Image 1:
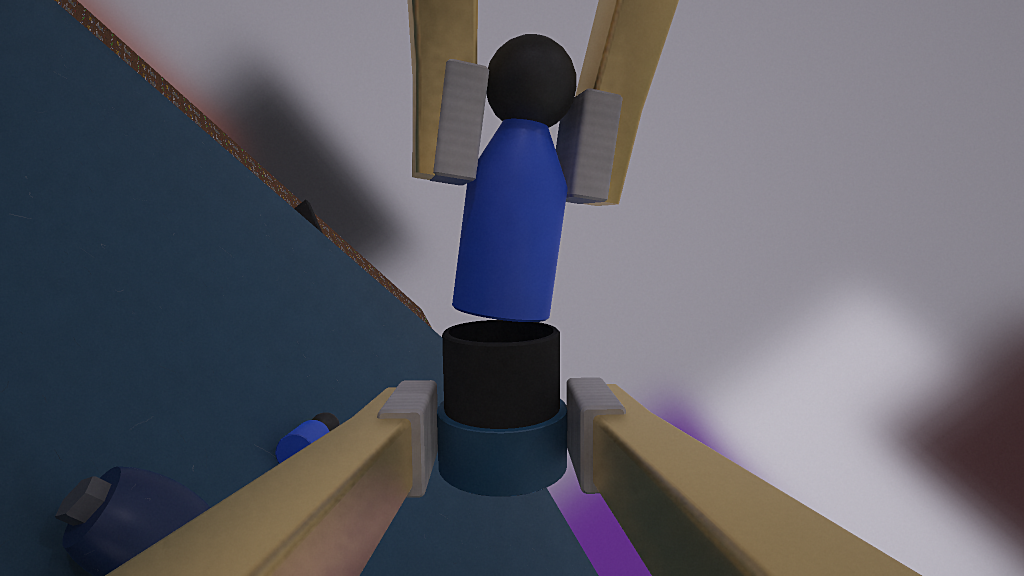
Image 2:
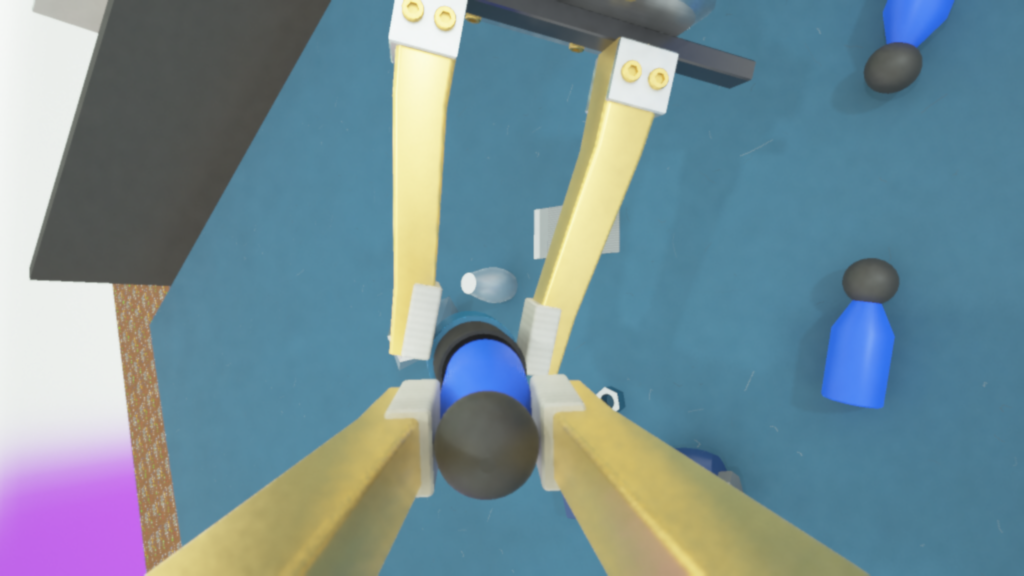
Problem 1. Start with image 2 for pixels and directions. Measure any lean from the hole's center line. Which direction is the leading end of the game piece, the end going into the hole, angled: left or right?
right
